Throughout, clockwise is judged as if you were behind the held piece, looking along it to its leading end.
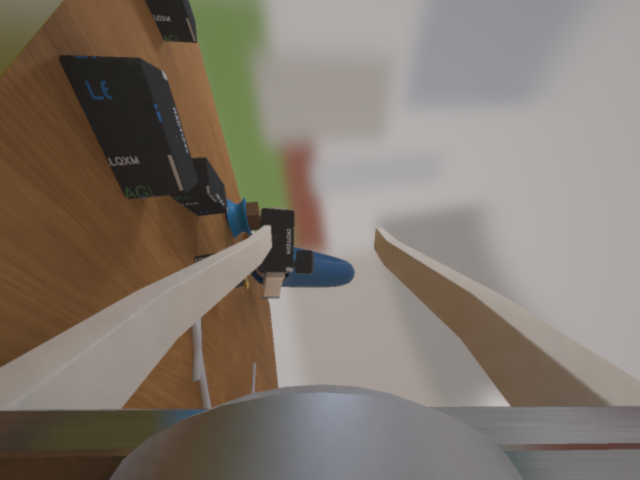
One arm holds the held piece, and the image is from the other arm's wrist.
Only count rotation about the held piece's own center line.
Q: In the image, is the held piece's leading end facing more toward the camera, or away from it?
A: Toward
